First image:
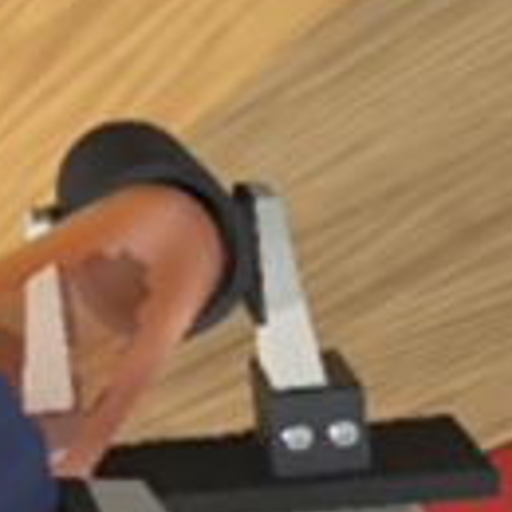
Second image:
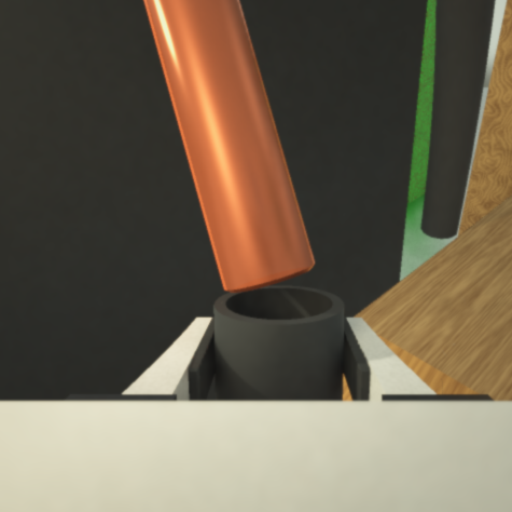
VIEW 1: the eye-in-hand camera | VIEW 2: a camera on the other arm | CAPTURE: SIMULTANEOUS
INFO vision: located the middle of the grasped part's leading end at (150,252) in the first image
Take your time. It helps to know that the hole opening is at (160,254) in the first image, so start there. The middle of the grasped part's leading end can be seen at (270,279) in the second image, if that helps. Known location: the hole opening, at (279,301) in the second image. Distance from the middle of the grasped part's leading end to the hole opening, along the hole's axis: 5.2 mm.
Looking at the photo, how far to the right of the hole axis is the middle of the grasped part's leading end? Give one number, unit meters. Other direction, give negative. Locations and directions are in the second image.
-0.002
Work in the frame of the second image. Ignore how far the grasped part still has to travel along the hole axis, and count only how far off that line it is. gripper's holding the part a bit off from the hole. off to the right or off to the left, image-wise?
to the left
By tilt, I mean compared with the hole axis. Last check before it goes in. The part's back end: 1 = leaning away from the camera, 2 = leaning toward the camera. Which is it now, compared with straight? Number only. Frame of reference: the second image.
1
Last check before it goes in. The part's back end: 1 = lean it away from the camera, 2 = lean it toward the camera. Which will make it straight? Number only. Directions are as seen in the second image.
2
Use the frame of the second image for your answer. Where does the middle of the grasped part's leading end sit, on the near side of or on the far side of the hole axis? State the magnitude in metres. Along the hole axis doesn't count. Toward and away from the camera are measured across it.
0.002 m to the far side
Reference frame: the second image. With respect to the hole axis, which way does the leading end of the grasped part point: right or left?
Right
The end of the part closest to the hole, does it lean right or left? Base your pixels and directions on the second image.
It leans right.
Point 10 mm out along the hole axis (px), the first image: (167,268)
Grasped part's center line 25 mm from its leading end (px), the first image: (120,279)
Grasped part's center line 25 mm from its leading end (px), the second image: (244,185)
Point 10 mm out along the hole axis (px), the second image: (279,261)
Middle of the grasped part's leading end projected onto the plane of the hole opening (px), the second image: (271,299)
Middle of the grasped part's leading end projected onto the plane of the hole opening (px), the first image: (146,245)
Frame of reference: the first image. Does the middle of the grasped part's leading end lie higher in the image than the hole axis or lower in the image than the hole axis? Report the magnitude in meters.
0.002 m higher
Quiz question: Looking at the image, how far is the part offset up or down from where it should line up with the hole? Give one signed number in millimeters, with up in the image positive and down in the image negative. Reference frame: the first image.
+2 mm
